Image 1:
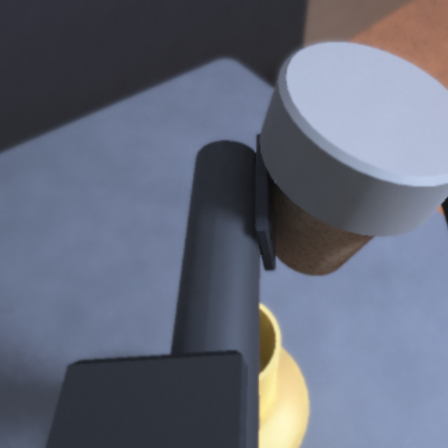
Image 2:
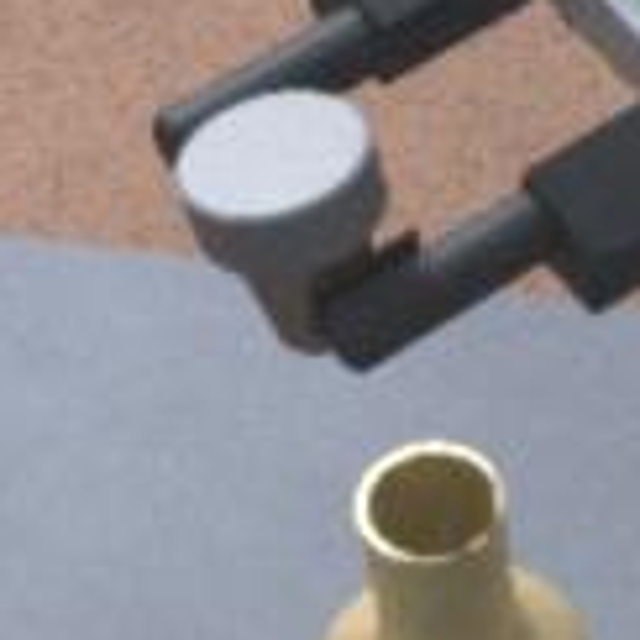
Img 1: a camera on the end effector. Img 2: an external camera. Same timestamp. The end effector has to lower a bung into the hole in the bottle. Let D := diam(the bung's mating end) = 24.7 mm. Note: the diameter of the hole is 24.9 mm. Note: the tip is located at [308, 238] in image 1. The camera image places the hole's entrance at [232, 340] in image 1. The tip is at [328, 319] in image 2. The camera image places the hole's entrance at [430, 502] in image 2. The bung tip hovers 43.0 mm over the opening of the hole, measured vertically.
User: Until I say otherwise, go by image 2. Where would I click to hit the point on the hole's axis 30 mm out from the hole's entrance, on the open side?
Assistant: [417, 406]
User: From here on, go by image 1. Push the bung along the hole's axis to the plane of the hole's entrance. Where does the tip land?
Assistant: [292, 321]
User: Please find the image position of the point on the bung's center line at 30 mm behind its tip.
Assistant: [360, 141]
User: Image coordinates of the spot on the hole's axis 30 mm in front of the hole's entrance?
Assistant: [229, 288]
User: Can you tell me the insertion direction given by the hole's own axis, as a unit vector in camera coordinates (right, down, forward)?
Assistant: [-0.08, 0.64, 0.77]
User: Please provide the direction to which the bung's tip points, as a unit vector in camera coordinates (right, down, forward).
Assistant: [-0.29, 0.63, 0.72]
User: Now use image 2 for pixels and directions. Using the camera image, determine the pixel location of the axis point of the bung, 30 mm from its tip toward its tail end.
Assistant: [285, 193]
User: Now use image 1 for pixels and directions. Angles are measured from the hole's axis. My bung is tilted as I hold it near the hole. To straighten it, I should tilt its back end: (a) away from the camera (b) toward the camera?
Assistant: b
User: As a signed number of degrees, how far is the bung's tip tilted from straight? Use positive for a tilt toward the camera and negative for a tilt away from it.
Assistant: +1.9°
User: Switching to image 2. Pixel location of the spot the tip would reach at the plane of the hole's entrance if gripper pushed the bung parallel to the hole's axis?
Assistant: [352, 461]
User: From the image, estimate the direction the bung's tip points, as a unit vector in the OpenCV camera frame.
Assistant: [0.13, 0.69, 0.71]
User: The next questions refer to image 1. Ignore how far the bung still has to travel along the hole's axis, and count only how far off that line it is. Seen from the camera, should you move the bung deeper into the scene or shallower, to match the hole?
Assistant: Shallower
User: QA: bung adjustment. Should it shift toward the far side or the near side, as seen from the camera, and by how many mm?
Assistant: Near side, 7 mm
